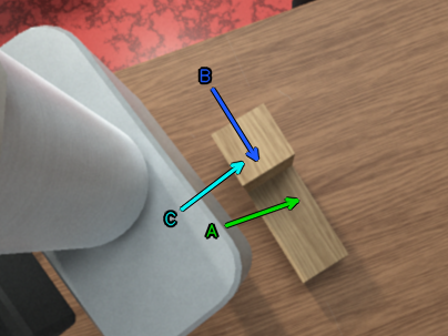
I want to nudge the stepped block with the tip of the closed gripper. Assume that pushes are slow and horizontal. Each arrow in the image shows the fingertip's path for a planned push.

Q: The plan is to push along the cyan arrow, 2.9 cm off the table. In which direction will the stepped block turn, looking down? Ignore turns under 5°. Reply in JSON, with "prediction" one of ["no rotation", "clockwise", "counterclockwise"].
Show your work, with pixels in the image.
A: The push goes from [182, 209] to [242, 163].
In the image, it goes mostly right.
The center of mass is at [272, 181].
The push's line passes above the center of mass.
Pushing right, above the center of mass, turns it clockwise.
Answer: {"prediction": "clockwise"}
